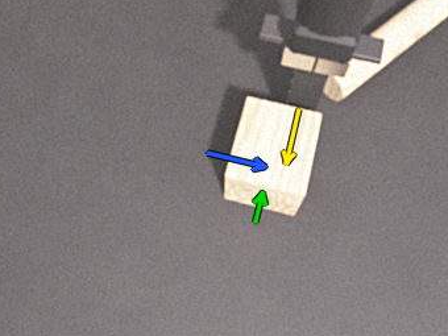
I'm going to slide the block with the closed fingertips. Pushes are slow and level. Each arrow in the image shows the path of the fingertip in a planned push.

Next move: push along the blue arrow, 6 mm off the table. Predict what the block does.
It slides along with almost no turn.
